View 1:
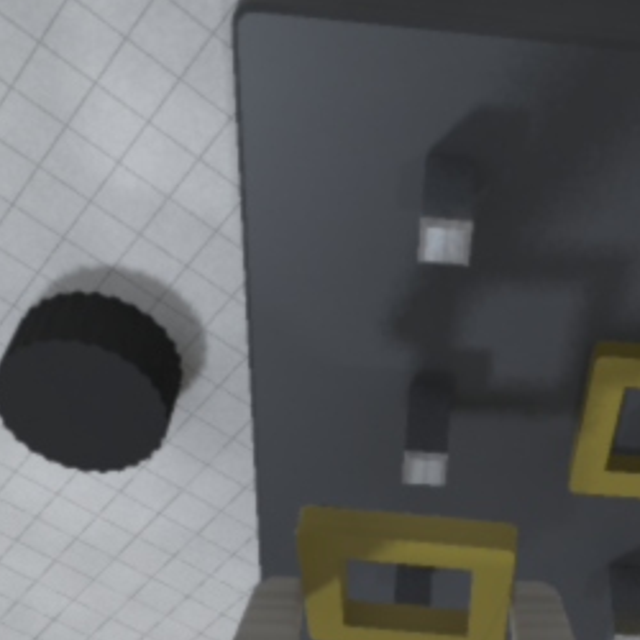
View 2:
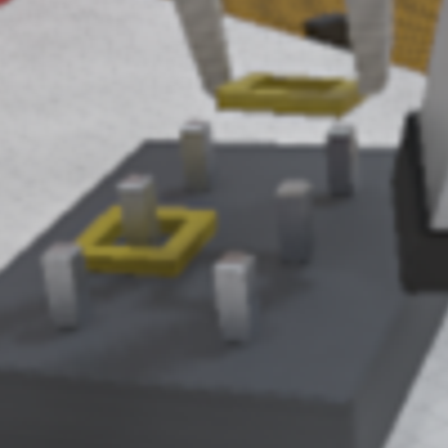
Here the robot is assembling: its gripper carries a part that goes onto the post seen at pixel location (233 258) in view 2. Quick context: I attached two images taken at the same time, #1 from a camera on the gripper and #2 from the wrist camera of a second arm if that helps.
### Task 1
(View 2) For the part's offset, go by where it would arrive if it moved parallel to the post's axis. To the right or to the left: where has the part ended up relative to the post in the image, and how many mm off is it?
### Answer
To the right, 15 mm
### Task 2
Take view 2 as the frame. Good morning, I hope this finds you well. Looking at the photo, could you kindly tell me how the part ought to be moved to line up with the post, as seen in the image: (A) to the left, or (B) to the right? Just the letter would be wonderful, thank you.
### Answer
A
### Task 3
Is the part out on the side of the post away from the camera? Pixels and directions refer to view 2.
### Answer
Yes
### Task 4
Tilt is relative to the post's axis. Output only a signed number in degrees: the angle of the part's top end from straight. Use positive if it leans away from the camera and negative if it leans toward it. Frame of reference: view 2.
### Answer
8.4
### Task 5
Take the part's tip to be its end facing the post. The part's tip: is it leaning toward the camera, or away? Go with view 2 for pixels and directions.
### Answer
toward
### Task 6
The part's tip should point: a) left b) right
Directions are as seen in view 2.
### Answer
b
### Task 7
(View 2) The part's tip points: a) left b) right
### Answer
a
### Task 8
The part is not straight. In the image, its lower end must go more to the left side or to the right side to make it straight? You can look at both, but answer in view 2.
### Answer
right
